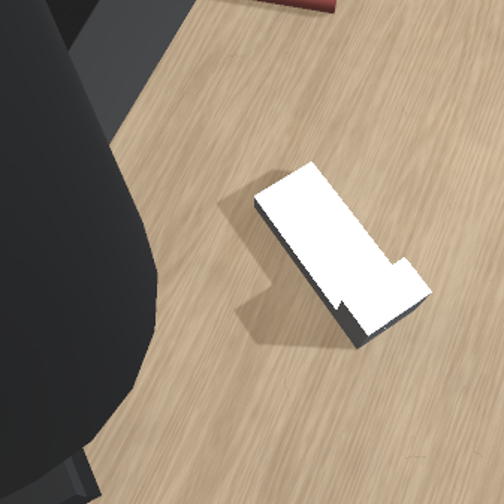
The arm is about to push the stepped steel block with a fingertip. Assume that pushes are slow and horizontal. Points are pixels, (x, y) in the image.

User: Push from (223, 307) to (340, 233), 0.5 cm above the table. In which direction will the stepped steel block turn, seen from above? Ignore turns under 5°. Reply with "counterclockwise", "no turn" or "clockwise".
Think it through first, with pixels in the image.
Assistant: In the image, it goes mostly right.
The center of mass is at (344, 263). Projected to the push's height, it's at (343, 267).
The push's line passes above the center of mass.
Pushing right, above the center of mass, turns it clockwise.
Answer: clockwise
